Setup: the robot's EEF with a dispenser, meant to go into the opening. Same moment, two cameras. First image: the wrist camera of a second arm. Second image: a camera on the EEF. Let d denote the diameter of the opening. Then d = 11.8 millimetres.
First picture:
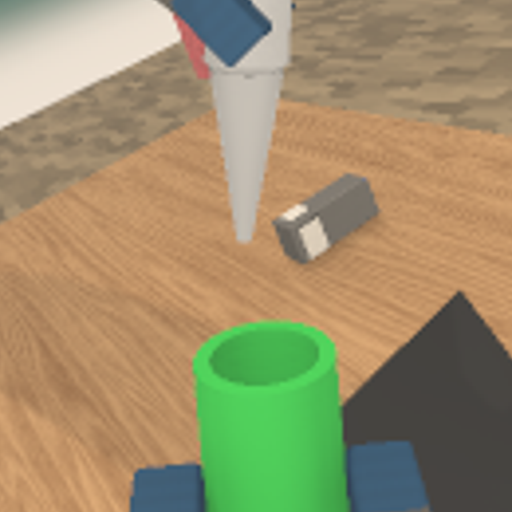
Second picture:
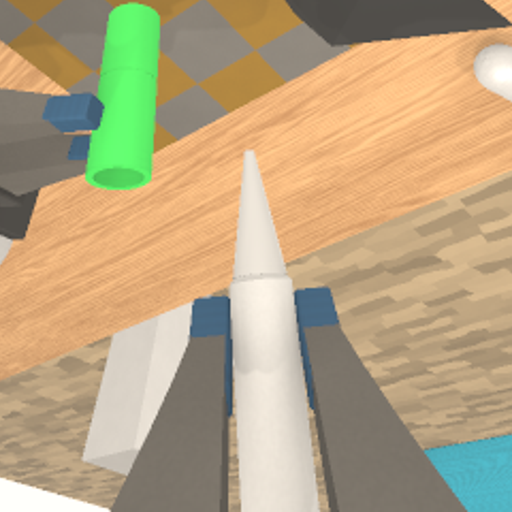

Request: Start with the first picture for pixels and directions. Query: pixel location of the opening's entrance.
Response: [264, 355]
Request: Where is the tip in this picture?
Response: [244, 239]
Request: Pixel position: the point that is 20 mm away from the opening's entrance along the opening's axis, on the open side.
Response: [248, 170]
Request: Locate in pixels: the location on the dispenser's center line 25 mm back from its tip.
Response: [246, 66]
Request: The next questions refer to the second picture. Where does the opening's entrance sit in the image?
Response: [118, 178]
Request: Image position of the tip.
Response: [249, 151]
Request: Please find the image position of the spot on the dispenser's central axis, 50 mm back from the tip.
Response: [275, 450]
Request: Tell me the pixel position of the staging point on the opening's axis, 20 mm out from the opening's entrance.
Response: [109, 271]
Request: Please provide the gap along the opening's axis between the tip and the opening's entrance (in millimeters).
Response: 0.3 mm
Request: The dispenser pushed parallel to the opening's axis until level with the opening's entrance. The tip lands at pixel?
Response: [249, 150]
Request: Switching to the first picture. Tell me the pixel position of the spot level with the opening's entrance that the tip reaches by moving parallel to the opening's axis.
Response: [244, 241]
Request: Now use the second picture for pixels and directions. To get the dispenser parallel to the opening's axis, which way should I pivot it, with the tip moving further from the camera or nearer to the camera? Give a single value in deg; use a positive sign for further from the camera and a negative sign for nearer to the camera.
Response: 6
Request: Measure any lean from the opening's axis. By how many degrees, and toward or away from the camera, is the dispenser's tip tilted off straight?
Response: 6 degrees, toward the camera.
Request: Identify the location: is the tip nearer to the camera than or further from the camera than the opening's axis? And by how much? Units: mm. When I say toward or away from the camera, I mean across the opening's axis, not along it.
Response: nearer, 13.3 mm
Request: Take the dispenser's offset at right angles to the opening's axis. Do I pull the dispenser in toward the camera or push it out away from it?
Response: Push it out away from the camera, 13.3 mm.
